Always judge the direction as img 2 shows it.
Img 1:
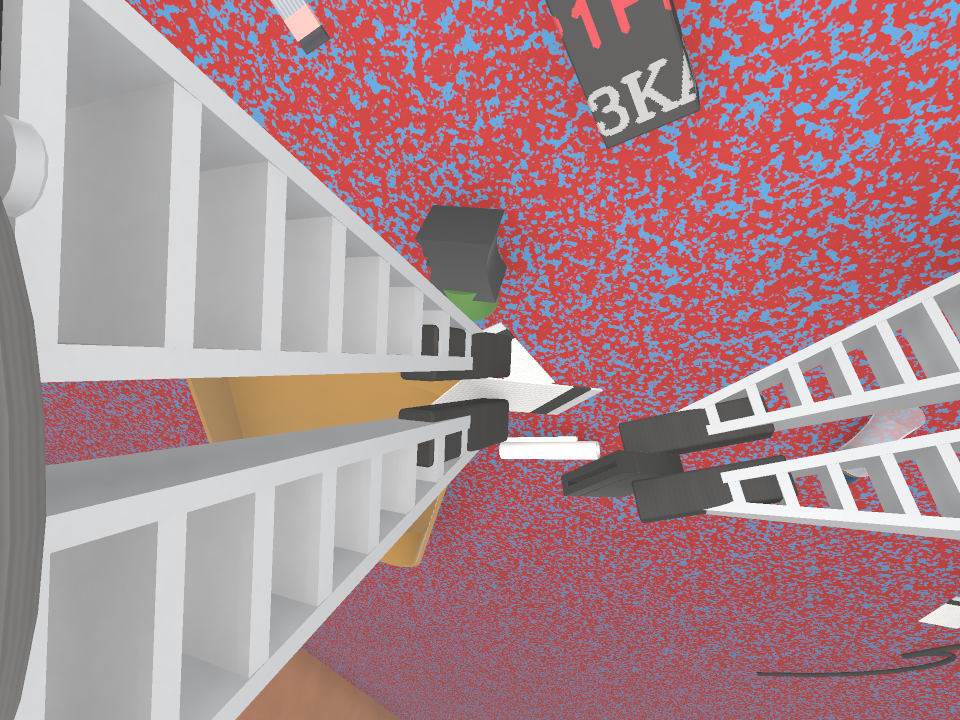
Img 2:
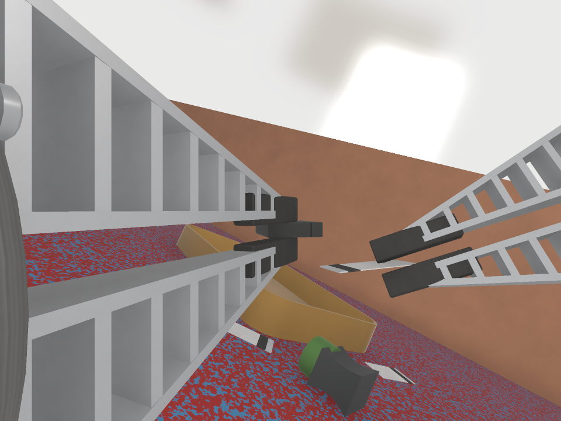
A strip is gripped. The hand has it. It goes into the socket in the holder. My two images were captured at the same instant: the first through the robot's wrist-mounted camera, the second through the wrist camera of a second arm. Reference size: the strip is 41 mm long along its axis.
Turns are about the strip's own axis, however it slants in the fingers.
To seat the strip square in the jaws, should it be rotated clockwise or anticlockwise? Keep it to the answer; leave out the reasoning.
Anticlockwise
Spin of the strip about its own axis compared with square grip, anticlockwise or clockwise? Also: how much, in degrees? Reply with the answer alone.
25.0° clockwise
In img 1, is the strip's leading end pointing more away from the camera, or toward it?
Away
